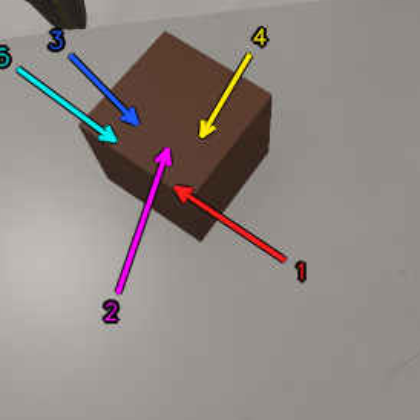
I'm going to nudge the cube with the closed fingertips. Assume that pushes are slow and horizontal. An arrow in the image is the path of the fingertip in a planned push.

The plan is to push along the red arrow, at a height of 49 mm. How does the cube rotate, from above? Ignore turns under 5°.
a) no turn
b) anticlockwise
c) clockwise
c

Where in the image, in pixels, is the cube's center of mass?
(183, 139)
